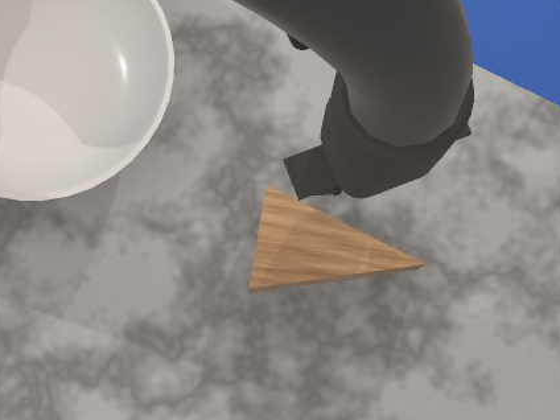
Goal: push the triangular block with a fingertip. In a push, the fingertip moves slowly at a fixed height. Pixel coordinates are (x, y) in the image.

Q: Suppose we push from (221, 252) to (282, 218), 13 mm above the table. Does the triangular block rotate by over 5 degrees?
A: Yes

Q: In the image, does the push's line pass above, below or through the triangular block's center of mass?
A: Above it

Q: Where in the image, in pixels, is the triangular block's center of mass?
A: (312, 249)
